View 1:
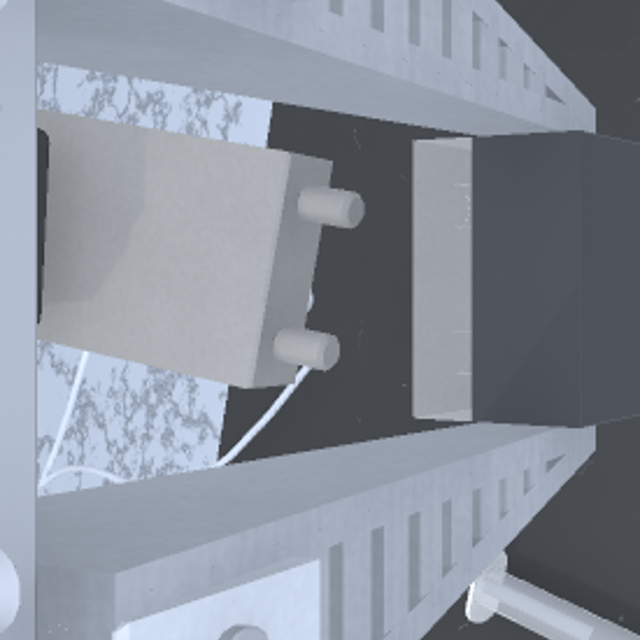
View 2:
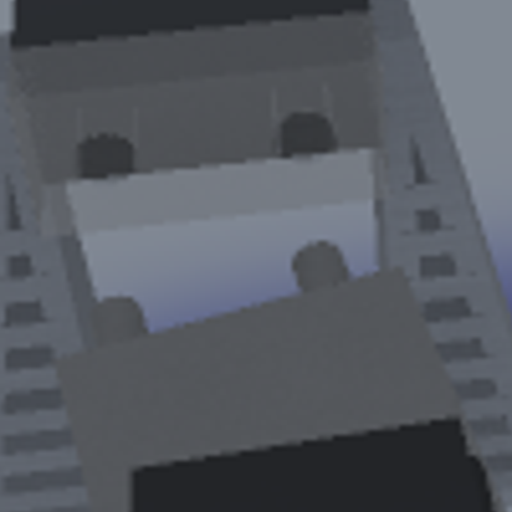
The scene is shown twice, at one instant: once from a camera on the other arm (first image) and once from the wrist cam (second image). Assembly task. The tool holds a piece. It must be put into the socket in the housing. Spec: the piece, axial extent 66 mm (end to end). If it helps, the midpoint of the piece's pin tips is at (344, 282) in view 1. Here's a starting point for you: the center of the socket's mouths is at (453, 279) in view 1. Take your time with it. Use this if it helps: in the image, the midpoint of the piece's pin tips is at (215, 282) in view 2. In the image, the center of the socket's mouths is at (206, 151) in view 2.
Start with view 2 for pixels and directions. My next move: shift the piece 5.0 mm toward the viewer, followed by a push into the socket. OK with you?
No. Swing the piece's rear end 11° to the left and 9° toward the viewer, pivoting on its tip. Roll it 2° clockwise, as seen from its rear end. Then make that move, and slide it straight in.
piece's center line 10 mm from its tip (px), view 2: (242, 364)
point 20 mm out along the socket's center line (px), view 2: (215, 282)
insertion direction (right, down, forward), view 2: [-0.12, -0.71, 0.69]
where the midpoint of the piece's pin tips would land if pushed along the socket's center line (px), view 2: (209, 195)
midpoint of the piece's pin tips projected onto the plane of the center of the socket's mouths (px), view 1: (428, 282)
